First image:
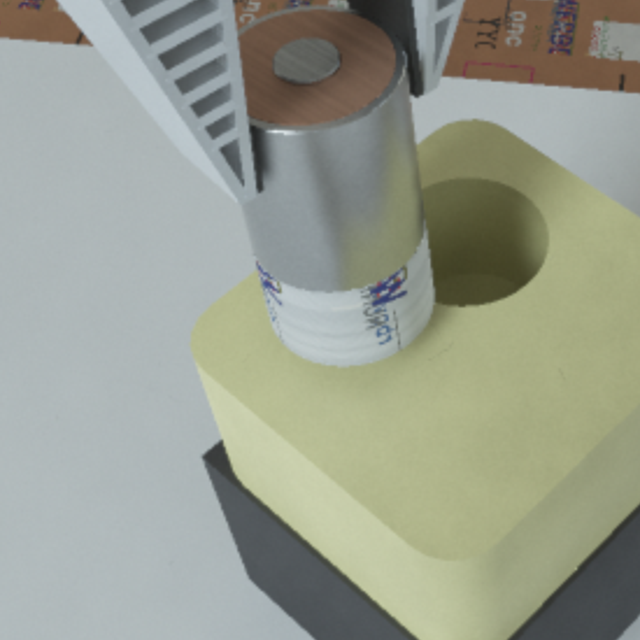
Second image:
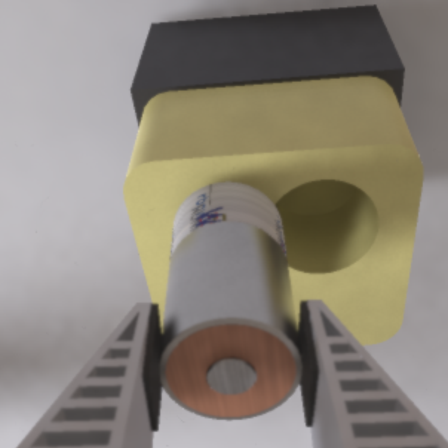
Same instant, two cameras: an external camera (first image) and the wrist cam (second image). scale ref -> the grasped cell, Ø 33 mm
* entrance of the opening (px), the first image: (466, 240)
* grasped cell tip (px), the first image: (352, 302)
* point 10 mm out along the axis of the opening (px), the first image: (464, 209)
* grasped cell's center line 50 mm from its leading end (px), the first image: (316, 114)
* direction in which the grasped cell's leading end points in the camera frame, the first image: [0.01, 0.64, 0.77]
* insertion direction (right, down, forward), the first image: [0.00, 0.58, 0.82]
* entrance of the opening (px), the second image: (322, 229)
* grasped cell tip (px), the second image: (228, 231)
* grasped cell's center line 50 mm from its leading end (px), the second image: (230, 342)
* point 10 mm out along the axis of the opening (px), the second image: (325, 249)
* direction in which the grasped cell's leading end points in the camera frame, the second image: [-0.05, -0.68, 0.73]
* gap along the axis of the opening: 3.2 mm
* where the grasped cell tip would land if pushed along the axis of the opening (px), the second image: (228, 225)
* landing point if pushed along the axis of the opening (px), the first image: (353, 312)

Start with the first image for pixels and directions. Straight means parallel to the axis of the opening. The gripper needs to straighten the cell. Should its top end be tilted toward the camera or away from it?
toward

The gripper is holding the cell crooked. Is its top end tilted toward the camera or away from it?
away

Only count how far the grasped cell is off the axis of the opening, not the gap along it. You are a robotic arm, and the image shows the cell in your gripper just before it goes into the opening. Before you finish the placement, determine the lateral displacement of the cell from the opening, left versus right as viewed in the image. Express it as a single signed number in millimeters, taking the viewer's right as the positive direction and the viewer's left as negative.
-24.8 mm

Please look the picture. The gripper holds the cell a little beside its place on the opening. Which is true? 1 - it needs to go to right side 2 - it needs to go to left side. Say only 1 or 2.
1

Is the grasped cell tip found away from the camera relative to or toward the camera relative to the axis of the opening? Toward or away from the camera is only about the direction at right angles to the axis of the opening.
toward

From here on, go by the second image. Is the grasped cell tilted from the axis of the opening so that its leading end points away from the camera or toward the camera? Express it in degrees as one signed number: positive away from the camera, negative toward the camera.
3.6
